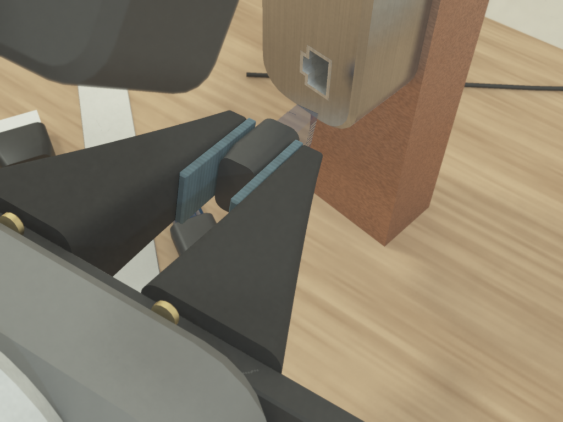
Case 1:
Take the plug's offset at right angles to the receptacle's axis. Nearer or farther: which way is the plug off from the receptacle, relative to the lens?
Farther
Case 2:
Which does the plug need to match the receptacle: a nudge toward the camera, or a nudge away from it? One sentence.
It needs a nudge toward the camera.
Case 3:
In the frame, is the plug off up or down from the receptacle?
down
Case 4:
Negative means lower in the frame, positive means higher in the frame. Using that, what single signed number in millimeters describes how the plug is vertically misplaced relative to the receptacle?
-9.8 mm
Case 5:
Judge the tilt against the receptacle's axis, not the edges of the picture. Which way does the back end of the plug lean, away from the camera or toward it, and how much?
Toward the camera, 20 degrees.
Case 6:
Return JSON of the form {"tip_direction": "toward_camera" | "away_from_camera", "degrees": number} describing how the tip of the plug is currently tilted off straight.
{"tip_direction": "away_from_camera", "degrees": 20}
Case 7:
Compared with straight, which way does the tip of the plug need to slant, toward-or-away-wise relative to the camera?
Toward the camera
